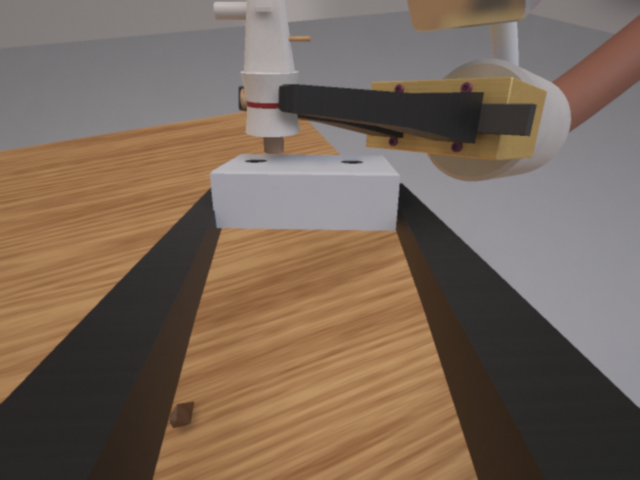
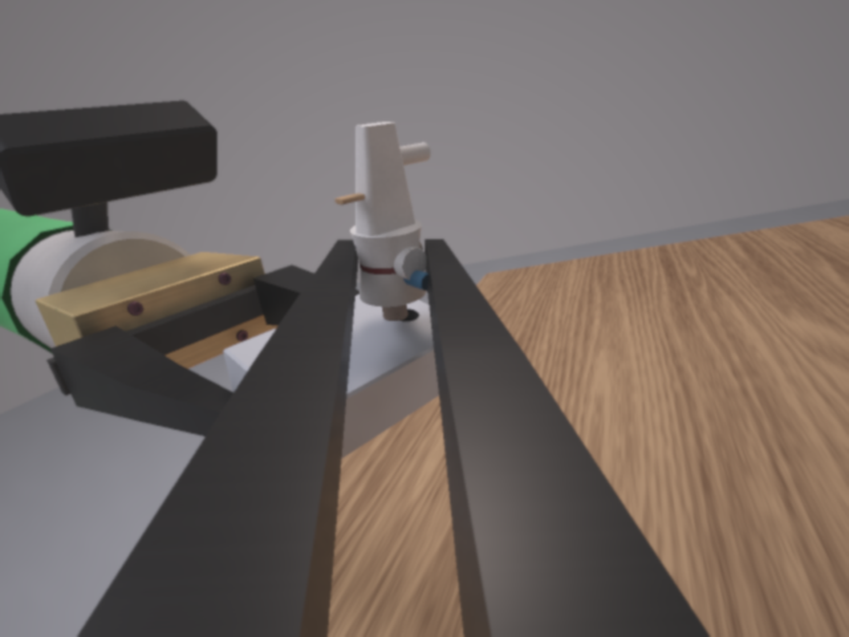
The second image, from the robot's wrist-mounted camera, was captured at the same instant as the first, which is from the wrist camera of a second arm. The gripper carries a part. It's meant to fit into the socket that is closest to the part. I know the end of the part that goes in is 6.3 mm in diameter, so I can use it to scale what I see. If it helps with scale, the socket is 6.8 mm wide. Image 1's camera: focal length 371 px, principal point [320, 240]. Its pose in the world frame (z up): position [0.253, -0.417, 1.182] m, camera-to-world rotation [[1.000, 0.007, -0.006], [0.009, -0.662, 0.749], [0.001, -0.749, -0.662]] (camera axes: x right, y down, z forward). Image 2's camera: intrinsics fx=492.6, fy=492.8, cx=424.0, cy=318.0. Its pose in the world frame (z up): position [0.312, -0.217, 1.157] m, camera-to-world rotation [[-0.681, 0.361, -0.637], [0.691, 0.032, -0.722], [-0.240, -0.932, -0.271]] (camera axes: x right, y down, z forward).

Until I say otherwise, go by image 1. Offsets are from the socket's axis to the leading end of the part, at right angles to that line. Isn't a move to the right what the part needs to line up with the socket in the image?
No
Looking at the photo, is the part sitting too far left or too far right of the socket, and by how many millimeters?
Too far right, 6 mm
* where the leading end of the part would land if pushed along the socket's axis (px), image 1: [274, 160]
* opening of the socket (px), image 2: [406, 314]
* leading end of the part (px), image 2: [395, 316]
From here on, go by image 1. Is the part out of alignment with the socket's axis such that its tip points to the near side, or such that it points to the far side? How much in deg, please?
far side, 7°
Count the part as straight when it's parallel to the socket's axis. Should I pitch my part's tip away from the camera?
No.
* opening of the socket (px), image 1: [256, 161]
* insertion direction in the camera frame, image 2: [-0.02, 0.86, 0.51]
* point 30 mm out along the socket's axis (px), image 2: [406, 203]
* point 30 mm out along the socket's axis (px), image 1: [250, 54]
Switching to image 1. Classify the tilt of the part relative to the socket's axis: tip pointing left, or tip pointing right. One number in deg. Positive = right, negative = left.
1
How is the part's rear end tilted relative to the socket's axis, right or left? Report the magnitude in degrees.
left, 1°
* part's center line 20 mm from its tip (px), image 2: [387, 239]
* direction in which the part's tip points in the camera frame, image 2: [0.07, 0.90, 0.43]
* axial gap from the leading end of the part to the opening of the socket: 3 mm
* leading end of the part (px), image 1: [274, 151]
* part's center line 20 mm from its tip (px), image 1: [270, 82]
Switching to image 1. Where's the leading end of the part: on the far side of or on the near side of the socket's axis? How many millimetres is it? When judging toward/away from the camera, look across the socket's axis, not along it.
far side, 1 mm
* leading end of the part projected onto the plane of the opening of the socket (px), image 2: [395, 325]
